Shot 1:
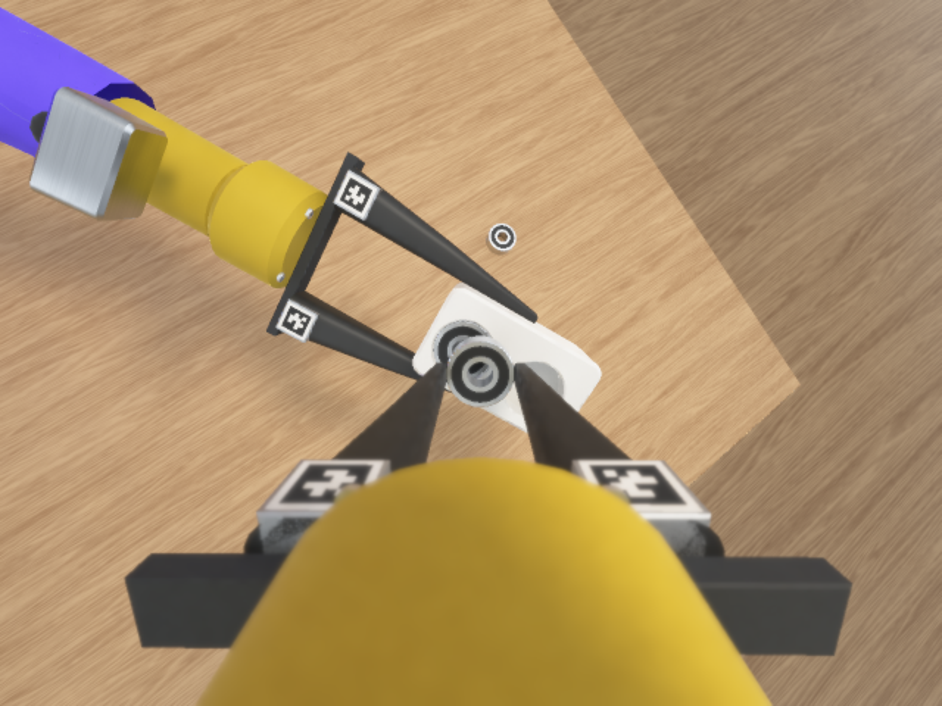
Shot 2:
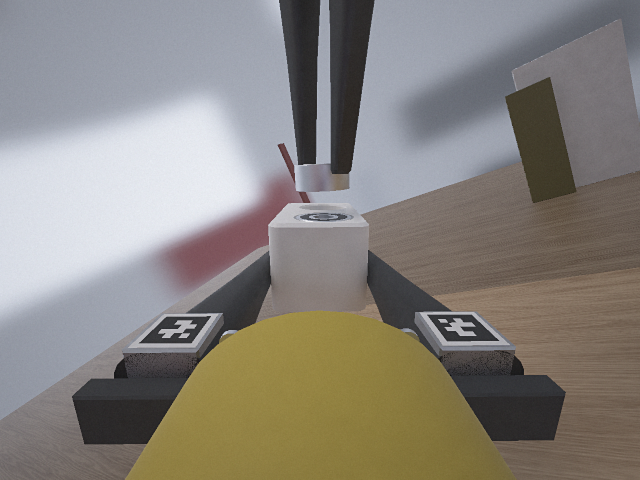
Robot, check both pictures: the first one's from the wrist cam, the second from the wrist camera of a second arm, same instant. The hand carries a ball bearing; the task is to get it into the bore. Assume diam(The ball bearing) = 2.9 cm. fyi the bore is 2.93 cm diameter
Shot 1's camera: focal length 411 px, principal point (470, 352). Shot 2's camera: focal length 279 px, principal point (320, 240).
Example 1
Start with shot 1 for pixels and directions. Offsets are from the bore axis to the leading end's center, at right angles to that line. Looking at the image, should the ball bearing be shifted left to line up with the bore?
No
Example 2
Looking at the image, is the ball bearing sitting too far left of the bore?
Yes
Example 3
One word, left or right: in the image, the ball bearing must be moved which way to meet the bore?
right
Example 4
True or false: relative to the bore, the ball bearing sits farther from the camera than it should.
False
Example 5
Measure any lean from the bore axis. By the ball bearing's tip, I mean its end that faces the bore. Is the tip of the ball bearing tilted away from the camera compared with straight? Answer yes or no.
yes
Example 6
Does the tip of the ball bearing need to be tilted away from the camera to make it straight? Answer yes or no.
no
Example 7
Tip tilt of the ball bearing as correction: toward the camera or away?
As correction, the tip should be tilted 2° toward the camera.
